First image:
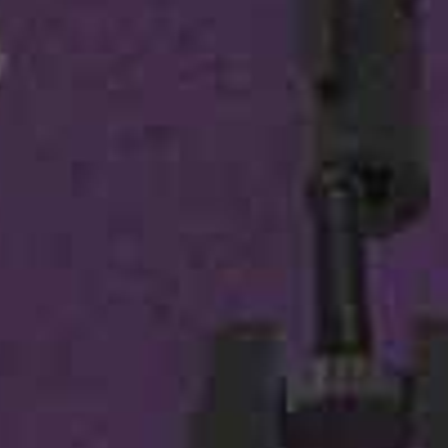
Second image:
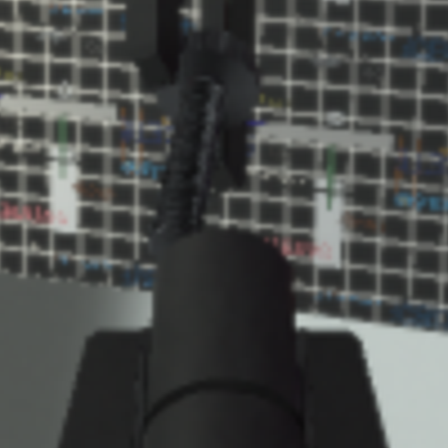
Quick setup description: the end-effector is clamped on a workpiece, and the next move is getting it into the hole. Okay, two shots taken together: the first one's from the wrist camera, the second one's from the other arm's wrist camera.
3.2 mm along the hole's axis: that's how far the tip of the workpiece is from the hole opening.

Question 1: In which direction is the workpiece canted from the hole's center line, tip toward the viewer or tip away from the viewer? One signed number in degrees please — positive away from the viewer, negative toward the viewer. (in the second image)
1.9
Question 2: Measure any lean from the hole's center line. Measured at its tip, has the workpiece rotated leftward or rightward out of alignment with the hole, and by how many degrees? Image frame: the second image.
Leftward, 6.9°
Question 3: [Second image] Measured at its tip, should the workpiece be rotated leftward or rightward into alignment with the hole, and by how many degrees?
Rightward, 6.9°
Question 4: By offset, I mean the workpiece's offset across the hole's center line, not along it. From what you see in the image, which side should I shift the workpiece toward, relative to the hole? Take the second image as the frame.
The right
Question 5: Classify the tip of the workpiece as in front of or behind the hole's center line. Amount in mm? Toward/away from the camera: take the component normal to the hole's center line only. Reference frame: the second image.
In front, 1.2 mm
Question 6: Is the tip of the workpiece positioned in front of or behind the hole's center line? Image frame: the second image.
In front
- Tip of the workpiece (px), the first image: (337, 186)
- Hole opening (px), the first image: (367, 195)
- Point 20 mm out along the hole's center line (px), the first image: (371, 326)
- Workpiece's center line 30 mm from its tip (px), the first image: (347, 425)
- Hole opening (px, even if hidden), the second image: (223, 277)
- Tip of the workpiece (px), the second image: (173, 246)
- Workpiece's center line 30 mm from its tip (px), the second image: (208, 75)
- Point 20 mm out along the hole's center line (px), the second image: (223, 154)
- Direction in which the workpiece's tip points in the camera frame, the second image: [-0.12, 0.53, -0.84]
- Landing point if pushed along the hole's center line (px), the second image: (172, 268)
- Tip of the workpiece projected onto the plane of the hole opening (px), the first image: (337, 167)
